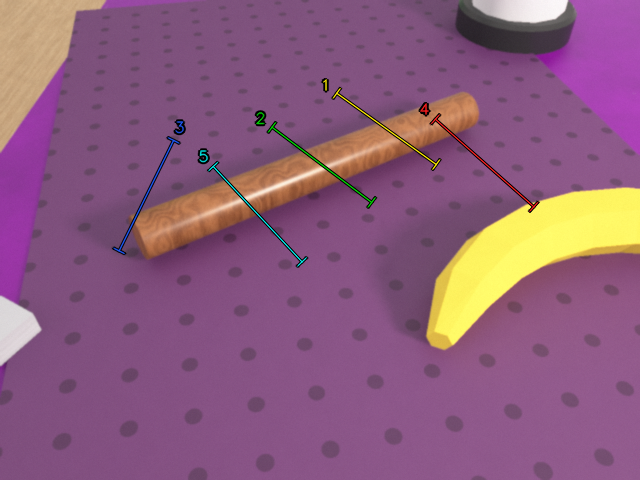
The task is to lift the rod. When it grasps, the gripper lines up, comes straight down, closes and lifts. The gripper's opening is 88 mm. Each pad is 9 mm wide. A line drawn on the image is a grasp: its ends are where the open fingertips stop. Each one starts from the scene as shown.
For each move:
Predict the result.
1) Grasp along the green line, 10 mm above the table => It's held firmly, and lifts cleanly.
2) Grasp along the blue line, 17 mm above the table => It slips out as the fingers close.
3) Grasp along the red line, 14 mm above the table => A finger hits the rod on the way in.
